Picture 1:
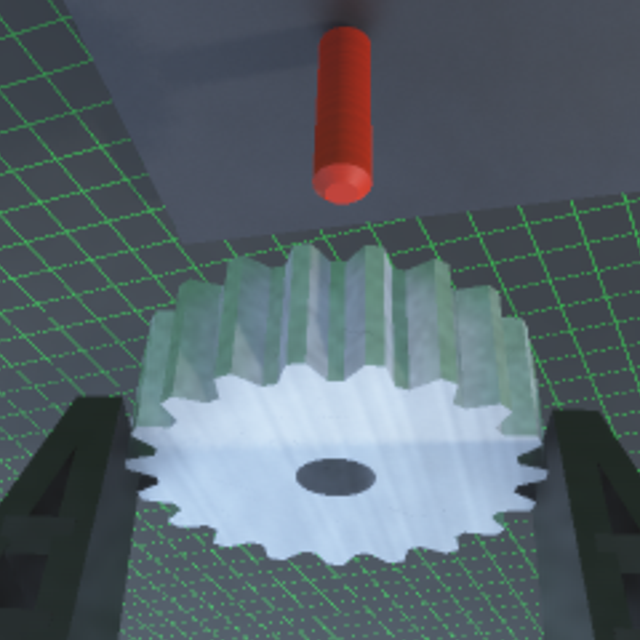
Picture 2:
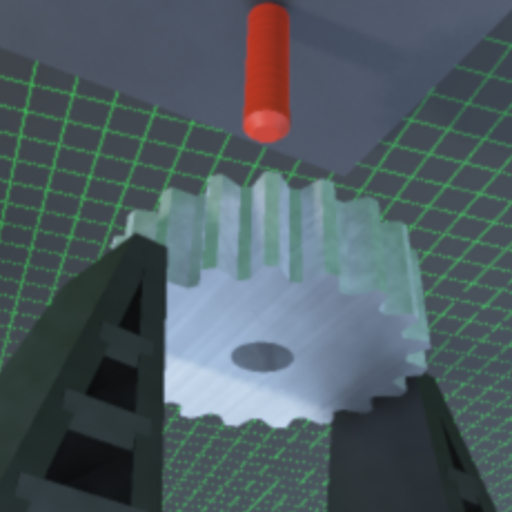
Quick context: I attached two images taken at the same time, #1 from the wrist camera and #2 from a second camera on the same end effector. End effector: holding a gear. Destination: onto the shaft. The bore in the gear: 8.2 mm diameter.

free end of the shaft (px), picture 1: [341, 193]
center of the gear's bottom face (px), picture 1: [338, 363]
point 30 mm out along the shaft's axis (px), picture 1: [337, 404]
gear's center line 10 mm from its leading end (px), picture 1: [336, 447]
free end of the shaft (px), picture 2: [266, 134]
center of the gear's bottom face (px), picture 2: [263, 267]
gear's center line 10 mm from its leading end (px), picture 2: [262, 333]
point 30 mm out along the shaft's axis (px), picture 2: [263, 299]
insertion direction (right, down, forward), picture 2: [0.03, -0.68, 0.73]
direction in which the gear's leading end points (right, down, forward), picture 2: [0.03, -0.68, 0.73]
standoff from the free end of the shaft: 25.0 mm
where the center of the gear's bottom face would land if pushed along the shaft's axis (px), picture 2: [266, 134]
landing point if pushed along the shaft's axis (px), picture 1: [341, 193]
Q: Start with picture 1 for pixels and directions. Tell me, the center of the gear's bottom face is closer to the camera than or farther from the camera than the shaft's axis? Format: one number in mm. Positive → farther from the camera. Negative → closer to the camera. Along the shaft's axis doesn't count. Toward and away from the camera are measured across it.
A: -0.1
